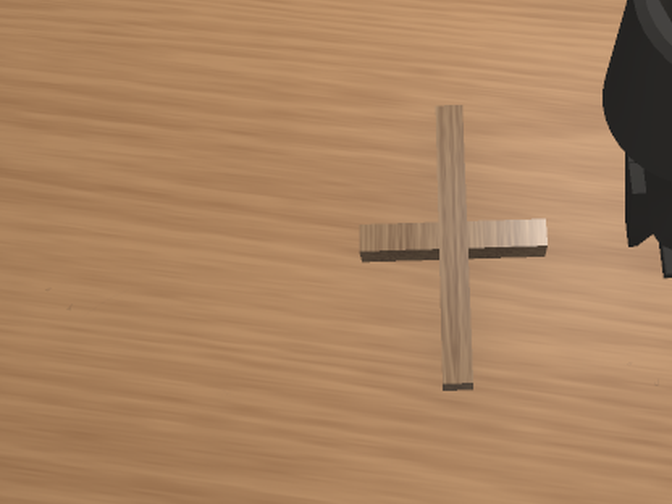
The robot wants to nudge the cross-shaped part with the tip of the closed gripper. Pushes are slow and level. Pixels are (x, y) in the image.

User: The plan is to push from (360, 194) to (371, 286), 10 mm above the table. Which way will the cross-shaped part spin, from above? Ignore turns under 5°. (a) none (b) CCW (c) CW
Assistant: b
